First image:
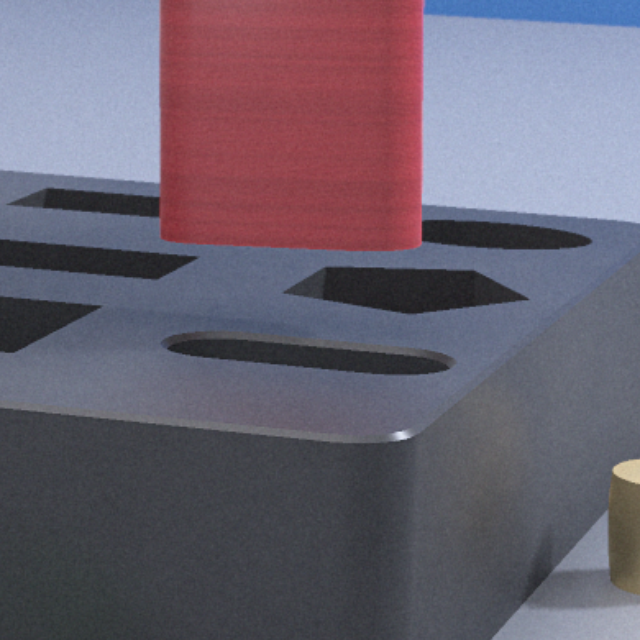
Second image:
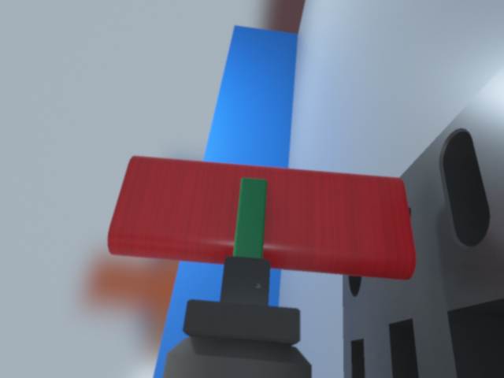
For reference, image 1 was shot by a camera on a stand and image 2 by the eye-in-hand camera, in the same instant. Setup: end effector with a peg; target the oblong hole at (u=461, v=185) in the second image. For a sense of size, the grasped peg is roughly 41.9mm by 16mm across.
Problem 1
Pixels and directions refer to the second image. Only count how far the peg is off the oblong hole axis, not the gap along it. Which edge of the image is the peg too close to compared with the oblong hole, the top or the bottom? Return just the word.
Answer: bottom

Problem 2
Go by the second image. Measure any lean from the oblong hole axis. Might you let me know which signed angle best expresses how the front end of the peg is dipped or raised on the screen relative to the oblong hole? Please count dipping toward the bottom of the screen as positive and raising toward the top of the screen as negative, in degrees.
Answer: -3°

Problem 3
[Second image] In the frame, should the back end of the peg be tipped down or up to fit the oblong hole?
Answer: up

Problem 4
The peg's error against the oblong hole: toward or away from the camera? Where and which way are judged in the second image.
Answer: Away

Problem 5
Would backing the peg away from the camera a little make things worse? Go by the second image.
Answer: Yes
